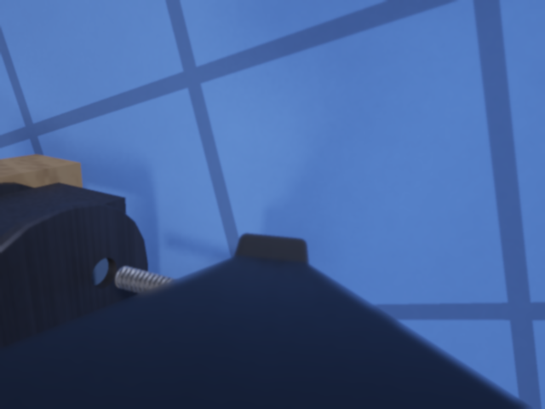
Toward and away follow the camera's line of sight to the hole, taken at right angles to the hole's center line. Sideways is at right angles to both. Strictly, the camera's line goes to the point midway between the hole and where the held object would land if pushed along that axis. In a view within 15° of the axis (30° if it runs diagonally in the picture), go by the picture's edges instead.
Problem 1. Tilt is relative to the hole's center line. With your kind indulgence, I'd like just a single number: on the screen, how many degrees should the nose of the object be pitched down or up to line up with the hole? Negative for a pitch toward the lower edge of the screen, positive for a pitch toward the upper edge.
+2°
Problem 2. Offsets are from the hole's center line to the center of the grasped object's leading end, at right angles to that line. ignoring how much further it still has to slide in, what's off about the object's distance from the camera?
it's too far
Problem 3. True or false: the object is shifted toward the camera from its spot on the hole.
False
